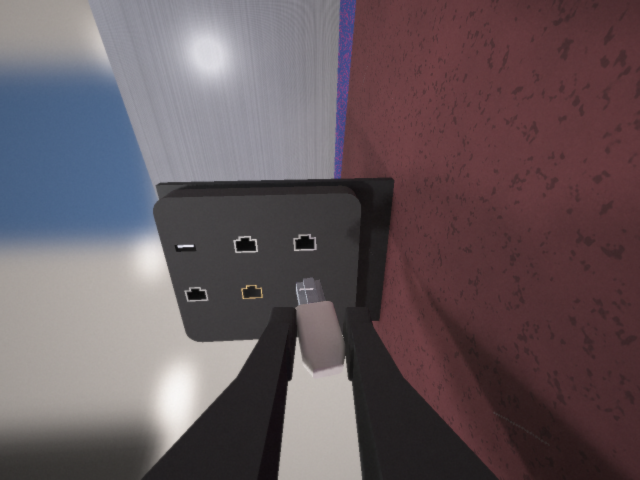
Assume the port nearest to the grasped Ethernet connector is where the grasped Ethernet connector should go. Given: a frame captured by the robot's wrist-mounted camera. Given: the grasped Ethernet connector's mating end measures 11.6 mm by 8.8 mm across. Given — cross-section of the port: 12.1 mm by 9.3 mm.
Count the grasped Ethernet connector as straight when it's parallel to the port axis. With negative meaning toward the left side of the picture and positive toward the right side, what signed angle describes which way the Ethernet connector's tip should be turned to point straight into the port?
+8.2°

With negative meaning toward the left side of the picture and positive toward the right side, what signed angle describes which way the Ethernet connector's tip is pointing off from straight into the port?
-8.2°

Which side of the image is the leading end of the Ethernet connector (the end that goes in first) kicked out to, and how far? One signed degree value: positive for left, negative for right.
8.2°

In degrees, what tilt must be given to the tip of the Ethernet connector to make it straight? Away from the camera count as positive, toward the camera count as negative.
+13.3°

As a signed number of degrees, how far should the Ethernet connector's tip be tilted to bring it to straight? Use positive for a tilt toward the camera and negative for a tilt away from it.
-13.3°
